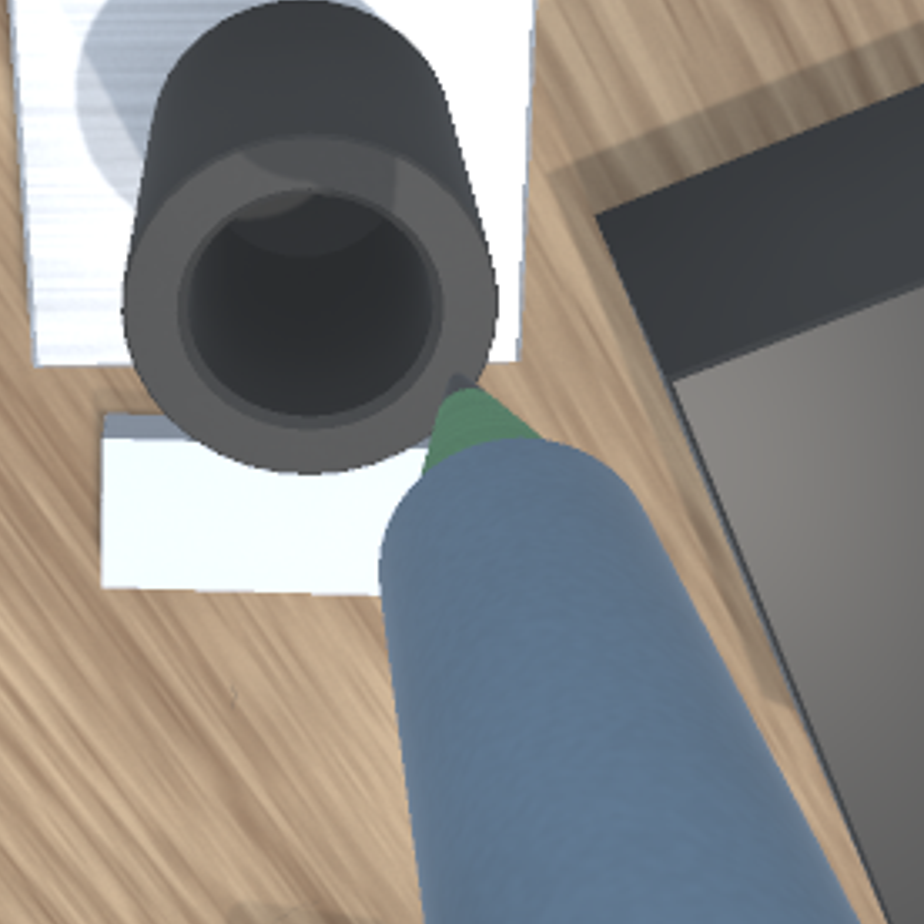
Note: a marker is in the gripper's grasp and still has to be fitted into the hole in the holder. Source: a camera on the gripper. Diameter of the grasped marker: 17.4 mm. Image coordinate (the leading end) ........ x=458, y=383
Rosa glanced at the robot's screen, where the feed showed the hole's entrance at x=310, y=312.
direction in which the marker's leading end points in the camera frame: [0.00, -0.21, 0.98]
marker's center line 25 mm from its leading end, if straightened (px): x=493, y=552
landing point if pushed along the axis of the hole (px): x=430, y=250
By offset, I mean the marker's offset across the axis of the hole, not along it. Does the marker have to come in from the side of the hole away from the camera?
No
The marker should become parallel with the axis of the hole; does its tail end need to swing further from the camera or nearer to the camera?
further
